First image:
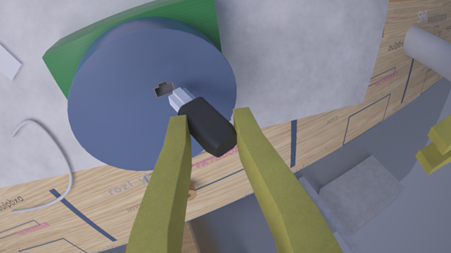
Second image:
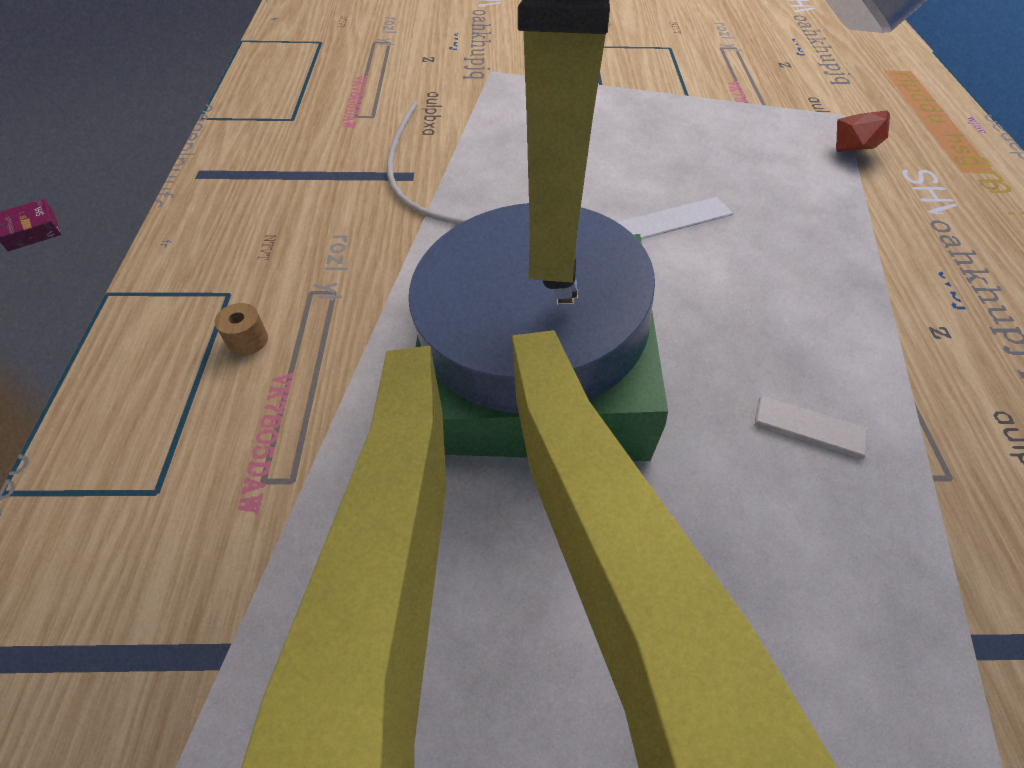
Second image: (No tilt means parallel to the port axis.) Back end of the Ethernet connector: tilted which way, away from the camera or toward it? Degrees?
Toward the camera, 16.9°

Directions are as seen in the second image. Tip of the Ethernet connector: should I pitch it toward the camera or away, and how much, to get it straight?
Toward, 16.9°

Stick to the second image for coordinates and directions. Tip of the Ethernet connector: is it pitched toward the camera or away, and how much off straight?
Away, 16.9°

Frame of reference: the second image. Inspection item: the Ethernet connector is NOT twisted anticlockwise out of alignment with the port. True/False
True

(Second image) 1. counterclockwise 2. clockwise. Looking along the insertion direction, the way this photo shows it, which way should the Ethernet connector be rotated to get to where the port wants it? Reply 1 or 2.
1

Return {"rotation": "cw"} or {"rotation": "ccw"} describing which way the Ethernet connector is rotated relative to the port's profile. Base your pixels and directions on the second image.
{"rotation": "cw"}

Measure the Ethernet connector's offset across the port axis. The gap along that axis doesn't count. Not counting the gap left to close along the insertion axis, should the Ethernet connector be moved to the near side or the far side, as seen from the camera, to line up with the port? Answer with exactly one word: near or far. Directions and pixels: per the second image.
far

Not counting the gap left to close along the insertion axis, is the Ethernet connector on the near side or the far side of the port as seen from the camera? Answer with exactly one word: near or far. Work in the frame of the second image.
near

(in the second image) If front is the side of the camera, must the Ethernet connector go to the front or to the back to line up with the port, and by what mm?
To the back, 6.0 mm.

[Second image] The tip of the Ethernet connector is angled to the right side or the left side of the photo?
It is angled to the right side.

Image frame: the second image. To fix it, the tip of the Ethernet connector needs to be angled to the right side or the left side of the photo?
It needs to be angled to the left side.

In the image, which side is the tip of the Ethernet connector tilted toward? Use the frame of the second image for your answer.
Right
